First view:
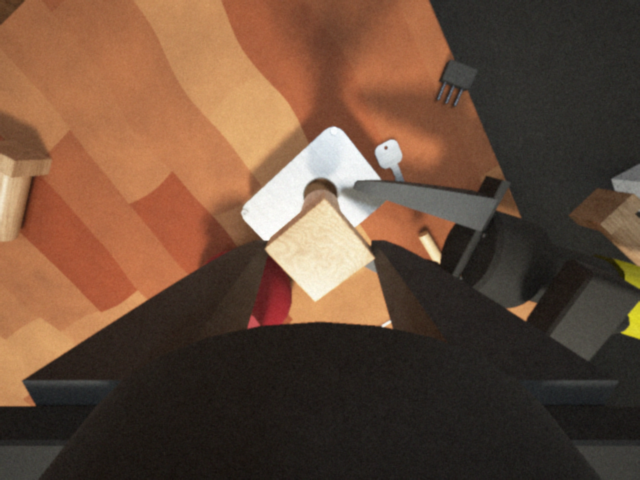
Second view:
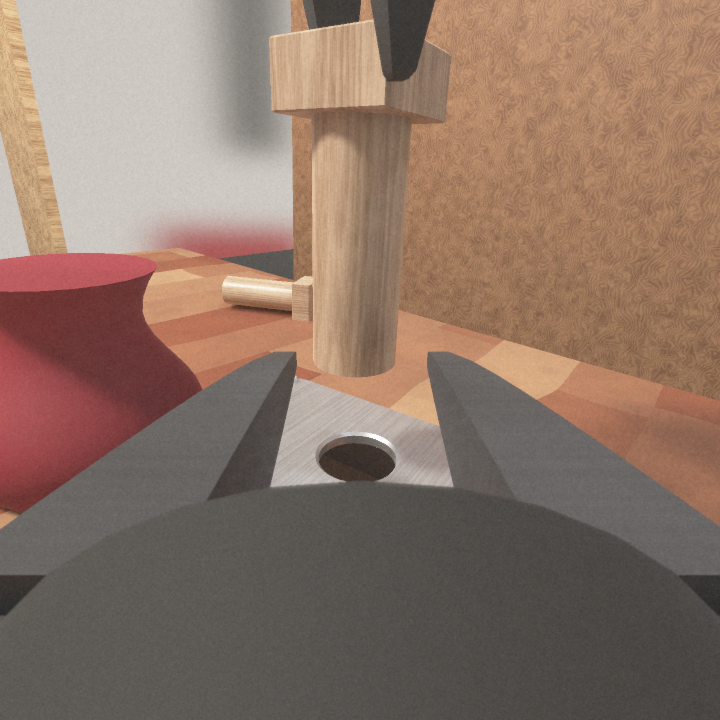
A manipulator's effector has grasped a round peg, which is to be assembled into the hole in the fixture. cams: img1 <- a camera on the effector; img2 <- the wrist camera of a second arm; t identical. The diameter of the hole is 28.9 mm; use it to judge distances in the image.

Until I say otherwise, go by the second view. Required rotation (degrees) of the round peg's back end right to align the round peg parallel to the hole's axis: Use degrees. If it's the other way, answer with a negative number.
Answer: 1
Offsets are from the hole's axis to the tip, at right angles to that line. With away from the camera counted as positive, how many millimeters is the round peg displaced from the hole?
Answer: -1.1 mm
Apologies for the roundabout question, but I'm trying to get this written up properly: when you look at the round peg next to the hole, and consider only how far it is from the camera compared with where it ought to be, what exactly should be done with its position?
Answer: Move it farther from the camera
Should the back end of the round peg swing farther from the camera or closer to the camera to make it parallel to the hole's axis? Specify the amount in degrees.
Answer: 0°
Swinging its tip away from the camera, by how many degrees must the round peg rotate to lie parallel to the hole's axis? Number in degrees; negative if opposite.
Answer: 0
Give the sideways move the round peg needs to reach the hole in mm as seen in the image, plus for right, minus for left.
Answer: +2.9 mm
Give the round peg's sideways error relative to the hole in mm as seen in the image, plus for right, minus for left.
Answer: -2.9 mm
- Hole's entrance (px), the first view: (320, 195)
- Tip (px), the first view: (321, 208)
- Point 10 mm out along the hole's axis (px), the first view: (320, 197)
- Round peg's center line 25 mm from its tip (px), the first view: (320, 216)
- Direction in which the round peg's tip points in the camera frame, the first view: [0.01, -0.32, 0.95]
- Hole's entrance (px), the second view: (357, 455)
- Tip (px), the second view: (354, 359)
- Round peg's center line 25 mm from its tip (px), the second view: (356, 286)
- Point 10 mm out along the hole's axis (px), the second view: (358, 431)
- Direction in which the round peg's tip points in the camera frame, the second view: [-0.04, 0.92, 0.38]
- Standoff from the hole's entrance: 38.8 mm
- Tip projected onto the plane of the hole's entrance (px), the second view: (349, 456)
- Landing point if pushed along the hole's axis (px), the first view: (320, 199)
